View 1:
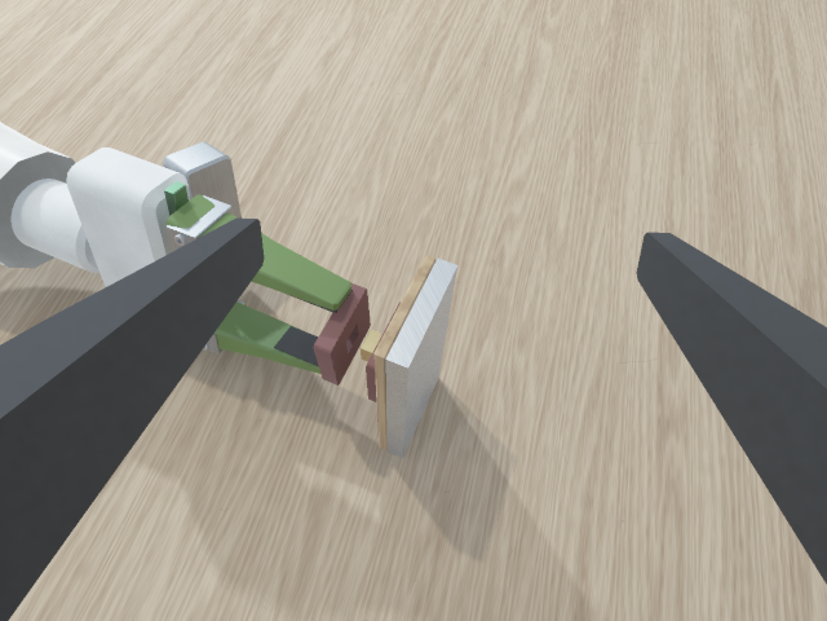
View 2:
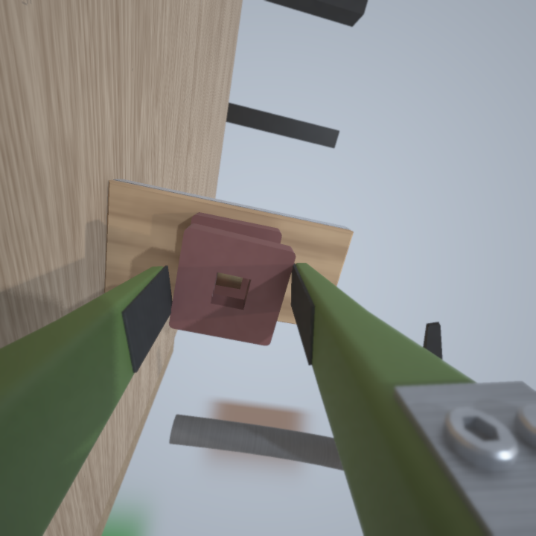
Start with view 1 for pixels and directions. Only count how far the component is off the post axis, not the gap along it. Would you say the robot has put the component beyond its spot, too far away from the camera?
No
